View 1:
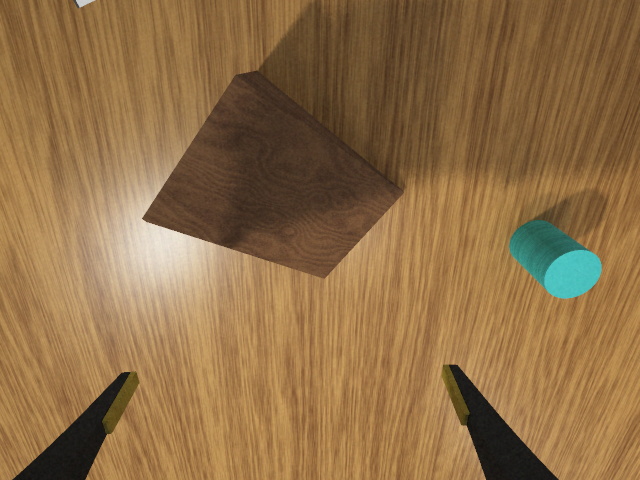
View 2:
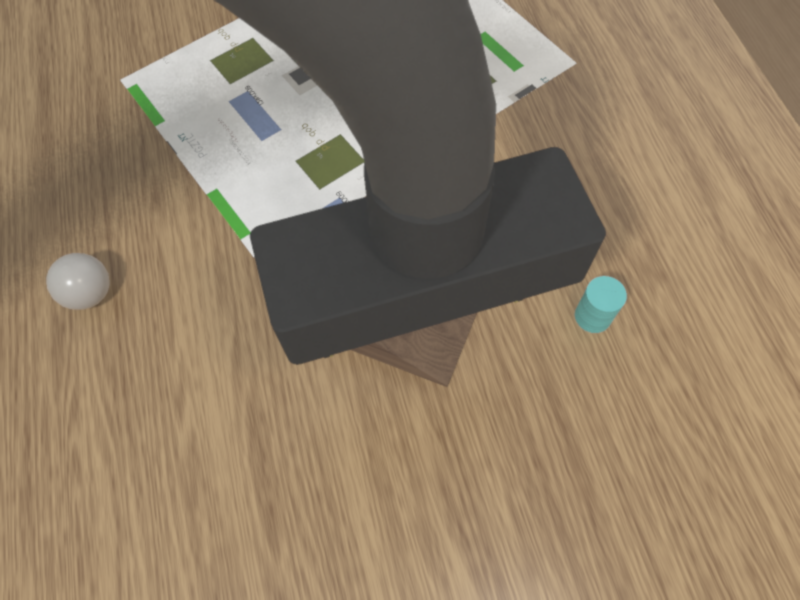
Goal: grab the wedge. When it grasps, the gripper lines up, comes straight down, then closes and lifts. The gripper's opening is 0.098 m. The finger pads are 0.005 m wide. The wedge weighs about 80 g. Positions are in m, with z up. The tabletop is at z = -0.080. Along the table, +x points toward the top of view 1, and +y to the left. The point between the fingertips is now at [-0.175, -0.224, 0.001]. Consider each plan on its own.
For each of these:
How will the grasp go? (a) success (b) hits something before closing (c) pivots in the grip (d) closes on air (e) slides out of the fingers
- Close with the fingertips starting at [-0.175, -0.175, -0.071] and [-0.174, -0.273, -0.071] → e
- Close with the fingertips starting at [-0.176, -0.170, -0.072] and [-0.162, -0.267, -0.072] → e
